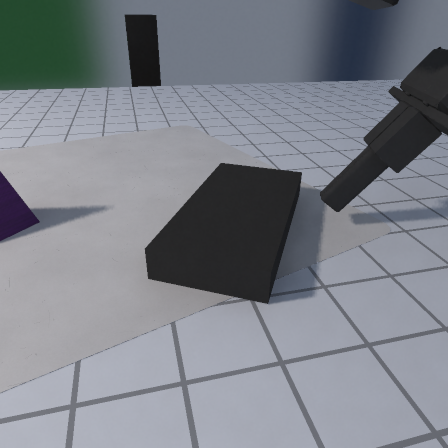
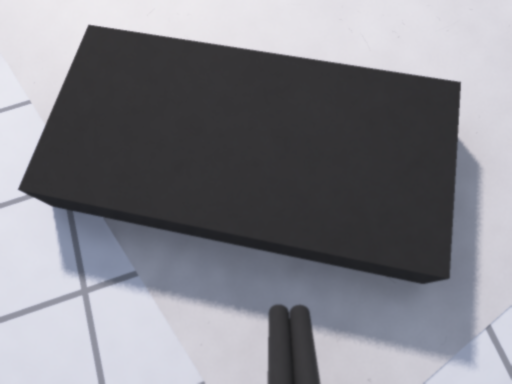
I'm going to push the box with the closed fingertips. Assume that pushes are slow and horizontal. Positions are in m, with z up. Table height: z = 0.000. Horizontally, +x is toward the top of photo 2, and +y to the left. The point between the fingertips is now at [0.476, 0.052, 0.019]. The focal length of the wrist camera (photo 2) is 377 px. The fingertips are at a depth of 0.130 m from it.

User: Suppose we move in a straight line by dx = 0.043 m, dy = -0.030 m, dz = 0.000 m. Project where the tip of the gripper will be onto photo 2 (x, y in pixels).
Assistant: [364, 206]

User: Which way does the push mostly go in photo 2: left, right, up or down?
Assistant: up

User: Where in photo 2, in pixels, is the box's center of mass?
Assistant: [246, 147]

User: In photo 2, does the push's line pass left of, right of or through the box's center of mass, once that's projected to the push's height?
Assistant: Right of it

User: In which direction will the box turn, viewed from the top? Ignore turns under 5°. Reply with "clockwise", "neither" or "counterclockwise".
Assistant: counterclockwise

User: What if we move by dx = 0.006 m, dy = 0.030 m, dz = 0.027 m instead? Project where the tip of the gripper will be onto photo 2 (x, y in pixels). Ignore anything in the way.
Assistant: [187, 309]

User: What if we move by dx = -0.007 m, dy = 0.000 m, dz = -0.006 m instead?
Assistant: [288, 346]

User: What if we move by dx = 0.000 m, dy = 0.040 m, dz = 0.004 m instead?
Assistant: [170, 327]

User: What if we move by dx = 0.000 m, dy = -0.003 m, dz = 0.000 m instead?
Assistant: [296, 327]
